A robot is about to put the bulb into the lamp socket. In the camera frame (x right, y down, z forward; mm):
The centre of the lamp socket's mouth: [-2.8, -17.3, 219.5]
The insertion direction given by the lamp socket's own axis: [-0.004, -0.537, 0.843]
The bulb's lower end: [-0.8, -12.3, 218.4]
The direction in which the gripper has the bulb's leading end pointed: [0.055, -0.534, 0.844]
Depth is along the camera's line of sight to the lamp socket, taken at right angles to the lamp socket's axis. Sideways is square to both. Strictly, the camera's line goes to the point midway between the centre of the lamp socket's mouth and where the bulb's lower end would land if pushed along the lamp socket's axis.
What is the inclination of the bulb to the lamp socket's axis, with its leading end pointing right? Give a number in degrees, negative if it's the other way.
3
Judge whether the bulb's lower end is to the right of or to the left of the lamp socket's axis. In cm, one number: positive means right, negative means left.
0.20
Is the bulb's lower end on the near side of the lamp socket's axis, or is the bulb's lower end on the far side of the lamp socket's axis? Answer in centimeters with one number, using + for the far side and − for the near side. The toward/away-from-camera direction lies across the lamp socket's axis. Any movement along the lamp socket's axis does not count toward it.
0.35
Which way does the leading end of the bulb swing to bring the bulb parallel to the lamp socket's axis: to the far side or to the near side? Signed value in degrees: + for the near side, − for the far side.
0
